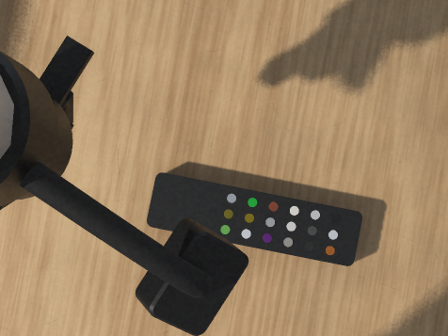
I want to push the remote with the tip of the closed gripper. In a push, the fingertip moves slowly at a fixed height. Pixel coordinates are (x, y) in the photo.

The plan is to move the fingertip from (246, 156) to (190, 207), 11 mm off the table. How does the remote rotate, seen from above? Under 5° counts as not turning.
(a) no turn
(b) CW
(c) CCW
c
